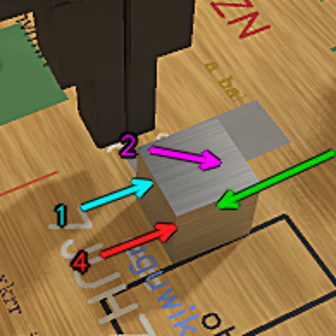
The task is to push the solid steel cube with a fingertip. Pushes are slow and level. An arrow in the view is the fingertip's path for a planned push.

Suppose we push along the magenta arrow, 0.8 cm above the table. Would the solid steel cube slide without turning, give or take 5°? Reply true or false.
false
